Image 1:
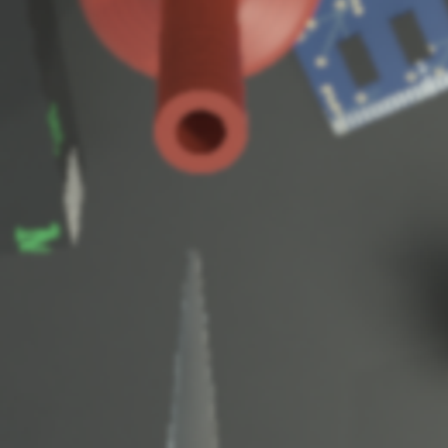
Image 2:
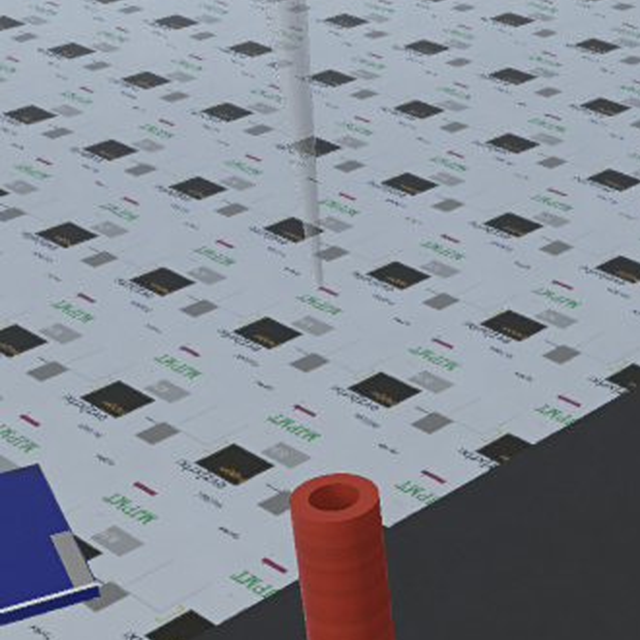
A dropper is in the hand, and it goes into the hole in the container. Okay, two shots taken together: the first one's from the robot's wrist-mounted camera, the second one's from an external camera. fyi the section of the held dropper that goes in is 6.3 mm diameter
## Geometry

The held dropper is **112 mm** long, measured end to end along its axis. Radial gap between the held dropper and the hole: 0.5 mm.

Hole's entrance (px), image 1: x=200, y=132
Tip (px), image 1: x=193, y=253
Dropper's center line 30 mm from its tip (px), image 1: x=193, y=402
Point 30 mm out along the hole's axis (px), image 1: x=201, y=244
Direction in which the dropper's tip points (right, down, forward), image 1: [0.00, -0.57, 0.82]
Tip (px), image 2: x=318, y=283
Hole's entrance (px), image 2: x=334, y=497
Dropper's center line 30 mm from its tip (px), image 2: x=293, y=71
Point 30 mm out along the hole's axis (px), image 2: x=312, y=314
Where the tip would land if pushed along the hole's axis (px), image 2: x=342, y=492
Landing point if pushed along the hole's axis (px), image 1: x=193, y=124
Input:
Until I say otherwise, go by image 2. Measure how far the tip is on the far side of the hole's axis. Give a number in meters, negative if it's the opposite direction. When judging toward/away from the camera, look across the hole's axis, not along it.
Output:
0.0010
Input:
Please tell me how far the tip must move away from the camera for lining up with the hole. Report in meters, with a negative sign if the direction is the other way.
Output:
-0.0010
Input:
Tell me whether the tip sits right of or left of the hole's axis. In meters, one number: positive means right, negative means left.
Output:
0.0013
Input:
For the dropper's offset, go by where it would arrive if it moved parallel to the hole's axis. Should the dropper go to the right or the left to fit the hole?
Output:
It should go to the left.
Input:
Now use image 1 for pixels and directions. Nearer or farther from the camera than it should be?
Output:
nearer
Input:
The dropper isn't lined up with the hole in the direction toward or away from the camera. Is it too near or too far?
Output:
Too near
